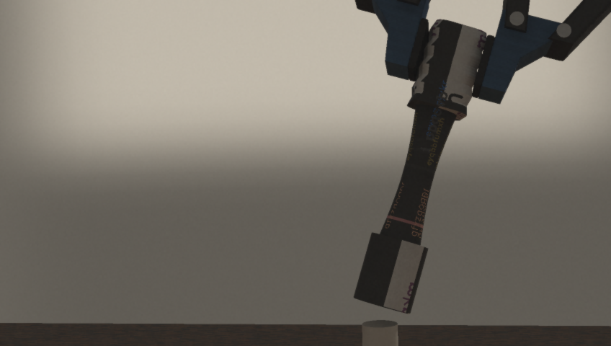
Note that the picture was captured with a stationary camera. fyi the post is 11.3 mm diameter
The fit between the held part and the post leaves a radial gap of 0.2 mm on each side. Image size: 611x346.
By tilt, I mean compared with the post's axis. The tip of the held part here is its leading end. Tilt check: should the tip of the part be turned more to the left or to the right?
right
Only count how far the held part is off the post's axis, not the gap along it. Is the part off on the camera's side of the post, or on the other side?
the other side
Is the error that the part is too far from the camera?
Yes
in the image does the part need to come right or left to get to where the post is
left
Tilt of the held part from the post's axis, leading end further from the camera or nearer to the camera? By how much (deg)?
10 deg nearer
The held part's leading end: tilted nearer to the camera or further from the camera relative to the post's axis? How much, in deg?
10 deg nearer
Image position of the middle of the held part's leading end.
(381, 305)
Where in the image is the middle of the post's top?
(379, 323)
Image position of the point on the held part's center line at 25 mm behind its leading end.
(402, 231)
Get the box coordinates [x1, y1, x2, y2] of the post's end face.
[362, 320, 397, 327]
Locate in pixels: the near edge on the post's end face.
(379, 327)
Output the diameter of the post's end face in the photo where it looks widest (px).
36
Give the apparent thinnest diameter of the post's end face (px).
7
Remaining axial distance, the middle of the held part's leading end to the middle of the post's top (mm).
4.6 mm
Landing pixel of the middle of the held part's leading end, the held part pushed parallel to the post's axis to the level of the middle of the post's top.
(381, 319)
